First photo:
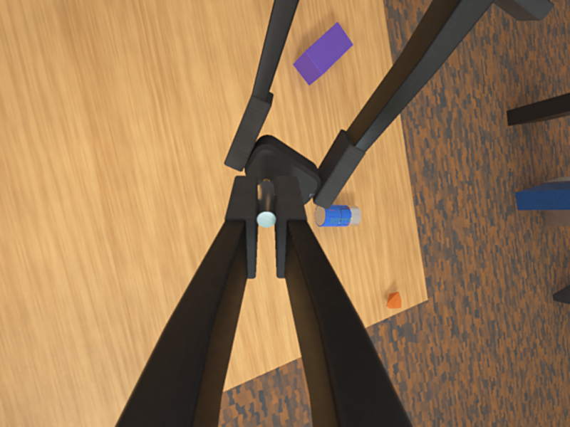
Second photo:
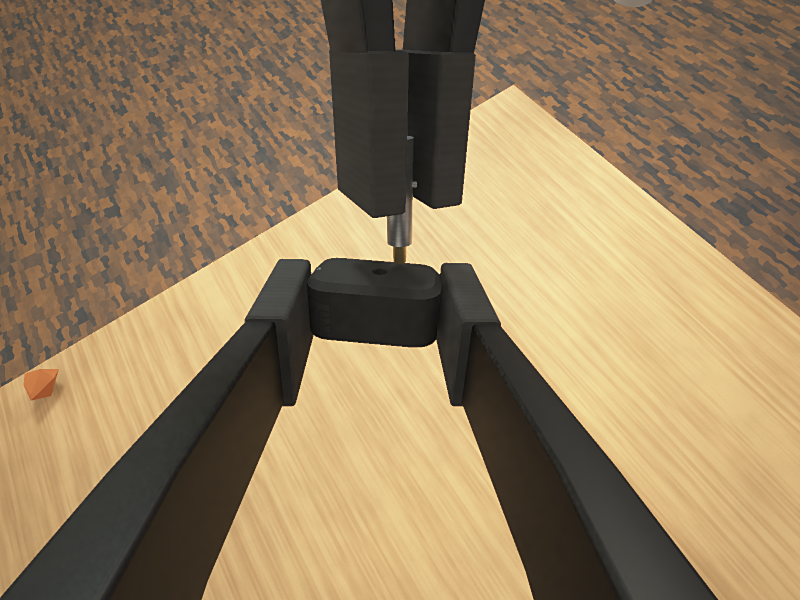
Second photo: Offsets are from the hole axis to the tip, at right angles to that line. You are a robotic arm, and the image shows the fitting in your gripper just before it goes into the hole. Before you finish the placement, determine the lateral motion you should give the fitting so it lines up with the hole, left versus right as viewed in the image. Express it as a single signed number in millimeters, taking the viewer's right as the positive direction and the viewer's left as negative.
-5.8 mm

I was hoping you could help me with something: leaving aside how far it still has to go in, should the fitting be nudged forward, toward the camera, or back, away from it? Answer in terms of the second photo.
forward

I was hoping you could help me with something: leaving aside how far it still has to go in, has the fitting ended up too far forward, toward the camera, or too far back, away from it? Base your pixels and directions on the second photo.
back

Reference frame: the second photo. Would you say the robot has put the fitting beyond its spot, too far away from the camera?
Yes

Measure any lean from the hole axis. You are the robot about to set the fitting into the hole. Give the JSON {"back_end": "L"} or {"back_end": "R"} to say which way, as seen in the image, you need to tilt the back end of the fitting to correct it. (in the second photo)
{"back_end": "R"}

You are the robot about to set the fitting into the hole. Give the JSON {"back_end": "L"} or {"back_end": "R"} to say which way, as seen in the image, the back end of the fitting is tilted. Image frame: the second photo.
{"back_end": "L"}
